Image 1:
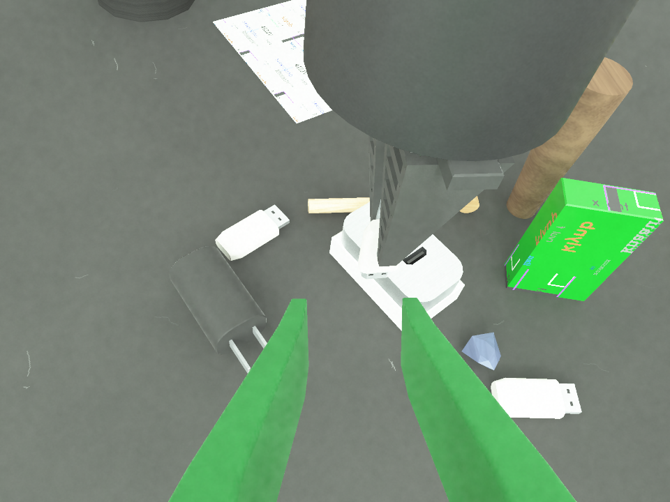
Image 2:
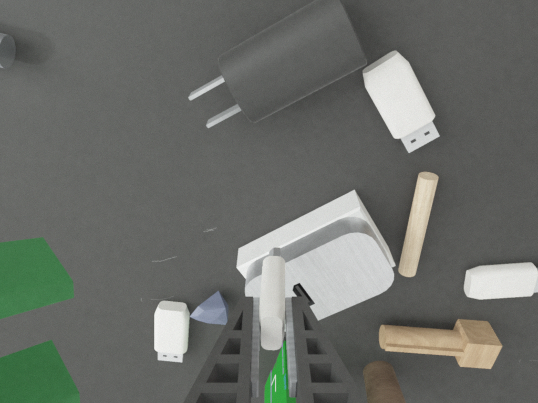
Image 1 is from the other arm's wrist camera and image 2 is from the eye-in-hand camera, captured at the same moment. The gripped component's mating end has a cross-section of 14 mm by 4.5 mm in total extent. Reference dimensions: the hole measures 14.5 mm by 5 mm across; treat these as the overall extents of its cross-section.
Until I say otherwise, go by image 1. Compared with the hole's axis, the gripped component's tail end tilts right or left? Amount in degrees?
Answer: 1° left

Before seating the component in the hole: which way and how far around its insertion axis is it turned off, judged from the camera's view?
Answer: clockwise 32°

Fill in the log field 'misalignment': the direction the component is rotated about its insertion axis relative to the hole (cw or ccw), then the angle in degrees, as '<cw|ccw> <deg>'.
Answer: cw 32

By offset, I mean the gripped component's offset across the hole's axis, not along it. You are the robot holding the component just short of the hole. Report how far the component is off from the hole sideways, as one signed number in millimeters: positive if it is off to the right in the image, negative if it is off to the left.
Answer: -16 mm

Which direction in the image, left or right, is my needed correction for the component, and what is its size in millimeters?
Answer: Right, 16 mm

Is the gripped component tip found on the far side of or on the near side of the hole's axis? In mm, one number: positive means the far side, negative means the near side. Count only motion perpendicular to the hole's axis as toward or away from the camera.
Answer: -22

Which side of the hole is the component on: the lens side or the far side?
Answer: the lens side
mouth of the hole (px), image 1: [415, 256]
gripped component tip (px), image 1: [375, 274]
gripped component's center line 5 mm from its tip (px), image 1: [376, 269]
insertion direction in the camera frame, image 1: [-0.09, 0.56, 0.82]
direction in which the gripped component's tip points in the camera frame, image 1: [-0.06, 0.53, 0.85]
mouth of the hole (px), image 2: [302, 295]
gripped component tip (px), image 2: [274, 261]
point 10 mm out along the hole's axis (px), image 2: [304, 311]
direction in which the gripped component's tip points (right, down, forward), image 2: [0.04, -0.46, 0.89]
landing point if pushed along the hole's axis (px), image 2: [274, 251]
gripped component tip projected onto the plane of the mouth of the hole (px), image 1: [373, 281]

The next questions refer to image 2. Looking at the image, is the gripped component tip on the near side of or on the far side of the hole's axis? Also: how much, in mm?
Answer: 25 mm to the near side

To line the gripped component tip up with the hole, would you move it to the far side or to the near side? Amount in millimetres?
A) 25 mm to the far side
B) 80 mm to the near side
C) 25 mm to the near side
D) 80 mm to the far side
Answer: A
